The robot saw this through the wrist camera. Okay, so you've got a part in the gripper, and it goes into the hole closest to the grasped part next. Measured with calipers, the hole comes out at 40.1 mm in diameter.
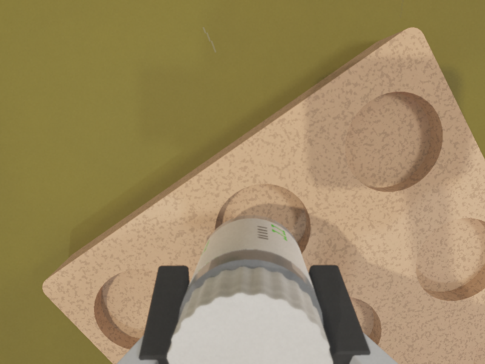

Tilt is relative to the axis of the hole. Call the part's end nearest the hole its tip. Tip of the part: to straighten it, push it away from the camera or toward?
Toward
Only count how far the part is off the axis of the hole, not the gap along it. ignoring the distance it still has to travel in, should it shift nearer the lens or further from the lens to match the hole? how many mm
nearer the lens, 5.1 mm
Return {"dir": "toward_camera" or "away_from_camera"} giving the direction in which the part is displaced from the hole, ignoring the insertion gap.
{"dir": "away_from_camera"}
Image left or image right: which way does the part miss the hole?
Image left
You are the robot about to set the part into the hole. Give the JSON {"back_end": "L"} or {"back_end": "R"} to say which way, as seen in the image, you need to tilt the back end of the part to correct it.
{"back_end": "R"}
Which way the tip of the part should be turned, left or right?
It should be turned to the left.
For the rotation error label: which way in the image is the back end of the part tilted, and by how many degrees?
Left, 5°
